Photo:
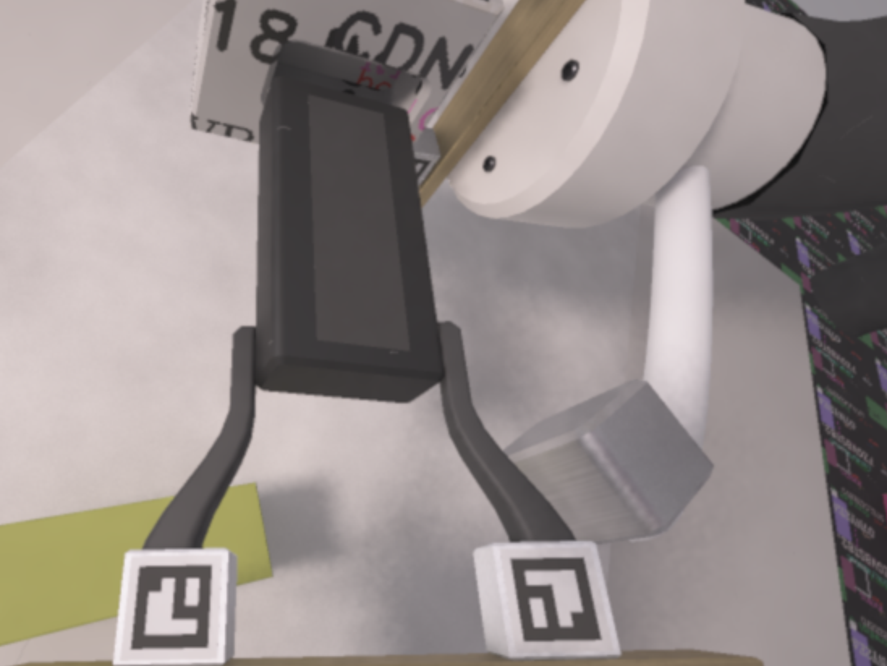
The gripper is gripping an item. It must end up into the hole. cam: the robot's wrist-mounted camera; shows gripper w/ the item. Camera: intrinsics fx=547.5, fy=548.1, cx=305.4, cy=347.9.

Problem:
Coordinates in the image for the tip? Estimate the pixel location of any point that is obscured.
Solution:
x=333, y=115
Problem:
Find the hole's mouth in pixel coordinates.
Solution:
x=345, y=95
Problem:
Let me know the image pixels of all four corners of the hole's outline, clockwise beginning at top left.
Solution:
x=284, y=42, x=428, y=83, x=395, y=138, x=264, y=106
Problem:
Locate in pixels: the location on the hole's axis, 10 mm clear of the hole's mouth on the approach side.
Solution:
x=347, y=124
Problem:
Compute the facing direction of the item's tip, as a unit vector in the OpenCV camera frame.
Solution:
[-0.02, -0.91, 0.42]
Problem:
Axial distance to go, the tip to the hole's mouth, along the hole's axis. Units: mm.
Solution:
6.1 mm
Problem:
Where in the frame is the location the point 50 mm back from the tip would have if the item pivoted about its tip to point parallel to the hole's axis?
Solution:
x=343, y=287
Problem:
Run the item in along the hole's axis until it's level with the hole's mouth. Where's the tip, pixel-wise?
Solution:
x=332, y=98
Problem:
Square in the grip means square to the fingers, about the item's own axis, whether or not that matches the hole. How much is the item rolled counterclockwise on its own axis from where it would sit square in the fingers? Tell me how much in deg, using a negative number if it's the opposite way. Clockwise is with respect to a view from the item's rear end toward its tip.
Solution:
-18.8
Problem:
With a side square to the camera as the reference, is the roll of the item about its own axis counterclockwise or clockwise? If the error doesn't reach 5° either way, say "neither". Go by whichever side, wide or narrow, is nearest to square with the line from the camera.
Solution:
clockwise
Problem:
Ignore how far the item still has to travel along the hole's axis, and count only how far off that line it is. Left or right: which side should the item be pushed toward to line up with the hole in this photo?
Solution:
right
